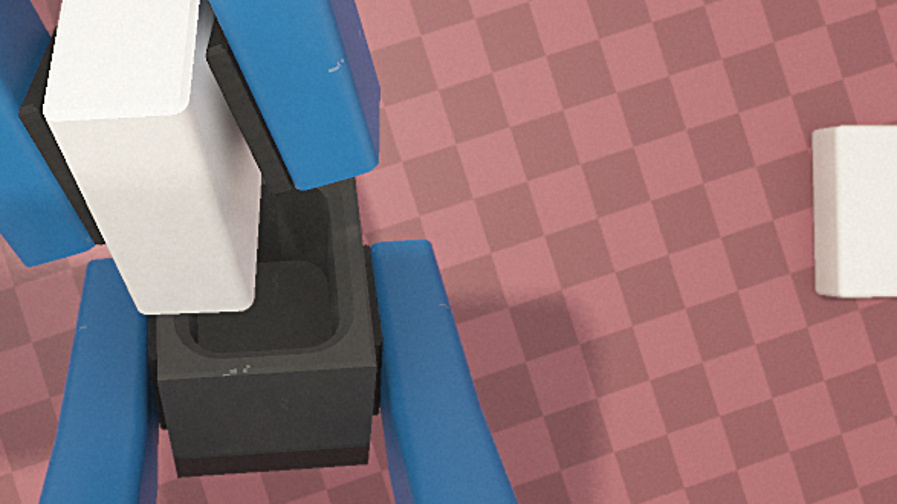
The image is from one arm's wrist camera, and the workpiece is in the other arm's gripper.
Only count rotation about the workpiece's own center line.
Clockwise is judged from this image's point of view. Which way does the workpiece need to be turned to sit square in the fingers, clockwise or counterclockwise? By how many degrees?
counterclockwise, 6°
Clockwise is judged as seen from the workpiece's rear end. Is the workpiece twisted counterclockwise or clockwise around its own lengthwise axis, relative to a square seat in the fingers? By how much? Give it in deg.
clockwise, 6°
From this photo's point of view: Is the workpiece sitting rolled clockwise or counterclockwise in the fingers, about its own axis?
clockwise
